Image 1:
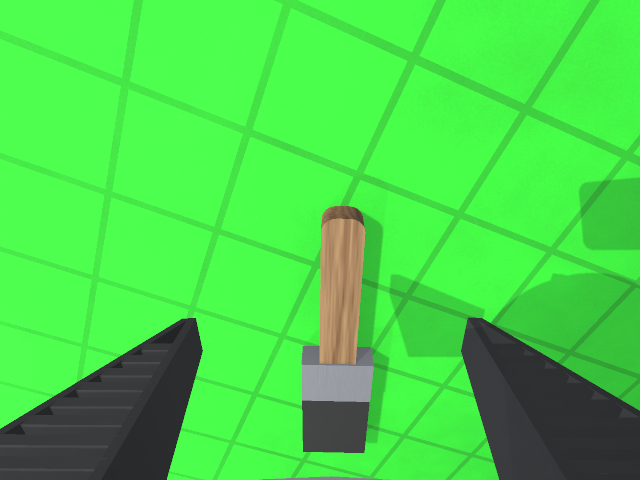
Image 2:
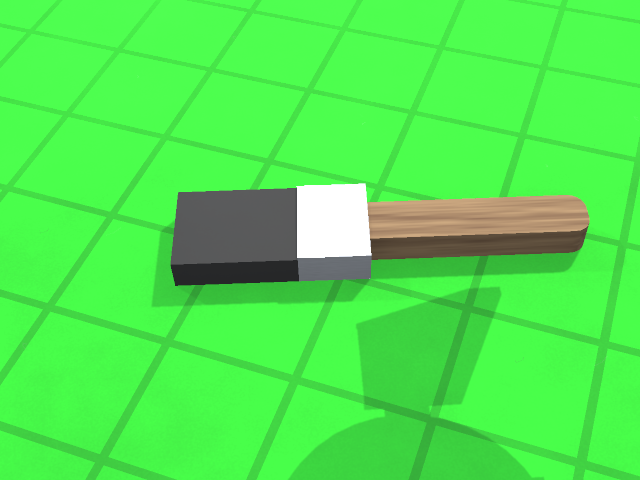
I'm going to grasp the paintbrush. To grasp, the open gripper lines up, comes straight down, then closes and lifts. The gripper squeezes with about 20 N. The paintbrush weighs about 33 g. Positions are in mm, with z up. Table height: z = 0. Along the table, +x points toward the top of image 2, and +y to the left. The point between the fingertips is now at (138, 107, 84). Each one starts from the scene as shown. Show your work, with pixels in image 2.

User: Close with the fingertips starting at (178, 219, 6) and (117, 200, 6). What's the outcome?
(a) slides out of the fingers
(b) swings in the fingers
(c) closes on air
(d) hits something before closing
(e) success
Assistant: Open fingertips: (294, 144) and (346, 258)
Their height above the table: 6 mm
Way in: a finger hits the paintbrush at (360, 242).
Answer: d

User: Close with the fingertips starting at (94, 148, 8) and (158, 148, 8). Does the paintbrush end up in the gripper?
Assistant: Open fingertips: (497, 302) and (477, 171)
Their height above the table: 8 mm
Way in: clear.
The fingers overlap it by 4 mm from their tips.
Width at the pads: 17 mm
Once gripped, the pads press on it head-on.
Weight: about 33 g
Center of mass: (355, 231), 48 mm horizontally from the middle of where it's gripped
The pads can hold that.
Answer: Yes

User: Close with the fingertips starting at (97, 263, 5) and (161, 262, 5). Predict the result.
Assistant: Open fingertips: (166, 306) and (185, 177)
Their height above the table: 5 mm
Way in: clear.
The fingers overlap it by 7 mm from their tips.
Width at the pads: 35 mm
Once gripped, the pads press on it head-on.
Weight: about 33 g
Center of mass: (355, 231), 65 mm horizontally from the middle of where it's gripped
The pads can hold that.
Answer: It's held firmly, and lifts cleanly.

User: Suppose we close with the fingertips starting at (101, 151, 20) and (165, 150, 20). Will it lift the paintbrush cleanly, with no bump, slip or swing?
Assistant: Open fingertips: (491, 266) and (471, 137)
Their height above the table: 20 mm
Way in: clear.
Between the pads: nothing. They close 8 mm short of it.
Answer: No.
